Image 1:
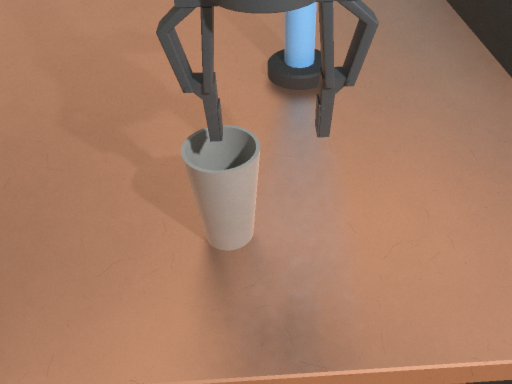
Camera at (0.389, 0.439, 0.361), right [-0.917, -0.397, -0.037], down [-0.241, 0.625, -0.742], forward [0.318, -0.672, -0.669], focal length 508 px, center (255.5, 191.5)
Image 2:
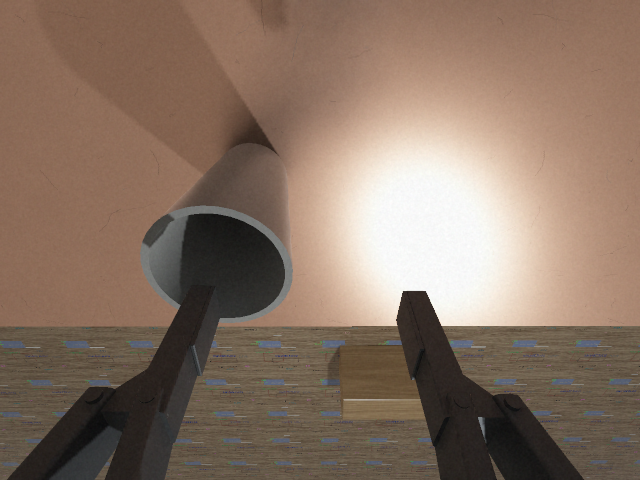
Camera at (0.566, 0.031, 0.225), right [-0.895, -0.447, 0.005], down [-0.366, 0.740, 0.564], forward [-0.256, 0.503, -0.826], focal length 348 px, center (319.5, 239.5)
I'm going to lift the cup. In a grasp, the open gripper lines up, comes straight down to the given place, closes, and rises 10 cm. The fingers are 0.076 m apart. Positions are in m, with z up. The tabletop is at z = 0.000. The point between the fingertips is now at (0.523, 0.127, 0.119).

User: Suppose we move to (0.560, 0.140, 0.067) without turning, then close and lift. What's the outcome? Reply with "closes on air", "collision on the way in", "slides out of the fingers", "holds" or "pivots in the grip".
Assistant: holds

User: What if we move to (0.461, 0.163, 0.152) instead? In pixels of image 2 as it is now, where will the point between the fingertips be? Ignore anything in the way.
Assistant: (398, 456)

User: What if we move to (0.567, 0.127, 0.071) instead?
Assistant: (230, 206)

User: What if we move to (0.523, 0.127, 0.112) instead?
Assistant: (309, 292)

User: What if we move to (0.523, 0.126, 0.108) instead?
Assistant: (310, 284)

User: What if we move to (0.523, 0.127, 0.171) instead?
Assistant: (305, 429)

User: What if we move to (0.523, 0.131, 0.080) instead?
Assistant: (307, 255)

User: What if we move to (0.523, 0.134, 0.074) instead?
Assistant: (305, 252)

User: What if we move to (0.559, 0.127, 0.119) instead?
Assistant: (226, 273)
